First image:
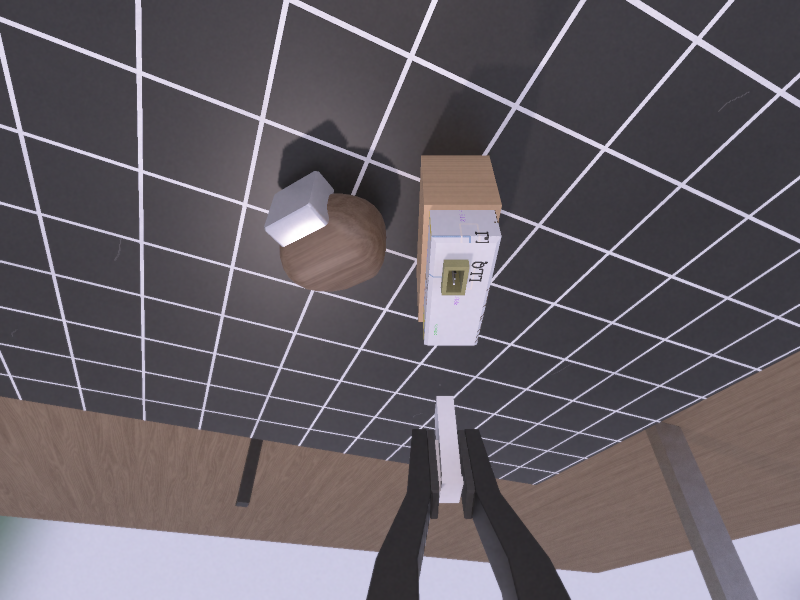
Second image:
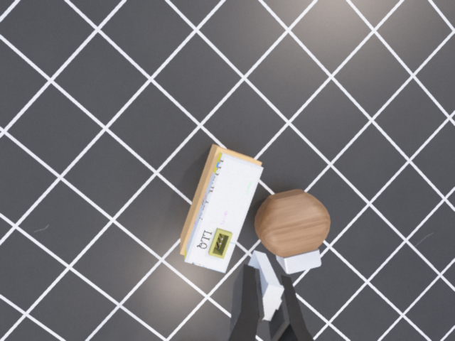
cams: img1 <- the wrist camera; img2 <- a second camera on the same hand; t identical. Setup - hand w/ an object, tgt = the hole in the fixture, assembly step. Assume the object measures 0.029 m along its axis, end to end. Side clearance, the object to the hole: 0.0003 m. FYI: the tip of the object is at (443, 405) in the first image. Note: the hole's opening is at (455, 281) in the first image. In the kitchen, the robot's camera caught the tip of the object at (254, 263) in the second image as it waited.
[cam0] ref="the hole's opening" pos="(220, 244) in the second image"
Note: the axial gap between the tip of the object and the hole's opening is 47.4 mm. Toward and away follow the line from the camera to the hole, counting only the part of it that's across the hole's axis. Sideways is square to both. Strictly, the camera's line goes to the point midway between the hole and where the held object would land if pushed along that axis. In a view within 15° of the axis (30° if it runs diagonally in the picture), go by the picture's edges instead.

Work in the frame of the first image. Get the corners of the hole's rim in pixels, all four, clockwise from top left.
(448, 270), (464, 270), (461, 292), (445, 292)
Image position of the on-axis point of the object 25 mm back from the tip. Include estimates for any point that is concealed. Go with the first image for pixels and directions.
(449, 478)
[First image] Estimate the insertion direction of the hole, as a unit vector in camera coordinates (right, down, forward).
[0.00, -0.75, 0.66]
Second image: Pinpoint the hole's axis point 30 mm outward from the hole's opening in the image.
(227, 265)
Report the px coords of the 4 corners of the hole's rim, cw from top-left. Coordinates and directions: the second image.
(219, 233), (229, 236), (221, 255), (212, 253)
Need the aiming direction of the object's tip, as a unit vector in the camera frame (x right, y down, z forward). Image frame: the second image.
[-0.10, -0.21, 0.97]
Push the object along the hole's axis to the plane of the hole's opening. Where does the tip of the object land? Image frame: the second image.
(237, 230)
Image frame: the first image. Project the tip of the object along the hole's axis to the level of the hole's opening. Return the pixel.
(435, 299)
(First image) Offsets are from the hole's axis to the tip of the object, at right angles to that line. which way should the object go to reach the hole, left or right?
right
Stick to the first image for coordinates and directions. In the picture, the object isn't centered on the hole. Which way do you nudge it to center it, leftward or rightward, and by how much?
Rightward, 8 mm
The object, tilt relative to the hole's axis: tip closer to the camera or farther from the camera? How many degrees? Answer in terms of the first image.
Farther, 5°
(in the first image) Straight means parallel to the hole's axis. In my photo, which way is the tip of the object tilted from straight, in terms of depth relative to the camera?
Away from the camera
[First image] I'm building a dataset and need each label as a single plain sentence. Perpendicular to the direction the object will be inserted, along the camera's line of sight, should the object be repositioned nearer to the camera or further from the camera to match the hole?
It should be repositioned nearer to the camera.
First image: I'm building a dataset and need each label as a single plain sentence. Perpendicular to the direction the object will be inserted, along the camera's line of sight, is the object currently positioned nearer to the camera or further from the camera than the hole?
It is positioned further from the camera.
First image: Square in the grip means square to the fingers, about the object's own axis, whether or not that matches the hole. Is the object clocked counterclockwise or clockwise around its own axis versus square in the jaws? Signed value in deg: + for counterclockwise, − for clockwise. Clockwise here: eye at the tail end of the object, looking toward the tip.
0
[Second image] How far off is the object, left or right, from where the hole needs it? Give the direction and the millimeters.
12 mm right
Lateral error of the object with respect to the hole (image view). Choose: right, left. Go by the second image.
Right
